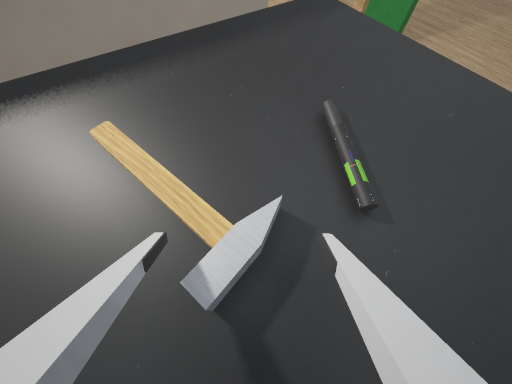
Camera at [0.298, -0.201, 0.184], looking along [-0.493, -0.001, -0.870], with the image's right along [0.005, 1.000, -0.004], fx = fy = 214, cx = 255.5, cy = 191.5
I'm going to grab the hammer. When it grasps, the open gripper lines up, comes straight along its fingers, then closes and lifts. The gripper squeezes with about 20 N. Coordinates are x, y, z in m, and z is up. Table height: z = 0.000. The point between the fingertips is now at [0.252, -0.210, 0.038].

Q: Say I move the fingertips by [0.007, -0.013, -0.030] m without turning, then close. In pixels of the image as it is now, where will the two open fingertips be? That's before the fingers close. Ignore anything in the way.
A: [163, 256] and [295, 258]

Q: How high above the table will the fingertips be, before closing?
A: 0.008 m

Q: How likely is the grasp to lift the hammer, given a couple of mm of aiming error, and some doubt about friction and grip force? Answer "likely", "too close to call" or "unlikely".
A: likely

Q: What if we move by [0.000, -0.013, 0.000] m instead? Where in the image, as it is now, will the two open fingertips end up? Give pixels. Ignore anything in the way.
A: [149, 236] and [301, 237]

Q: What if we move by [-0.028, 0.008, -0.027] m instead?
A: [193, 215] and [315, 216]

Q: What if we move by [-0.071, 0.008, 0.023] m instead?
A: [185, 138] and [323, 139]

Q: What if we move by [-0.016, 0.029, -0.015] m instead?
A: [214, 222] and [348, 223]

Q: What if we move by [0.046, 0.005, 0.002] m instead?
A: [159, 310] and [340, 312]

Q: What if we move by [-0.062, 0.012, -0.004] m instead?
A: [196, 168] and [320, 168]
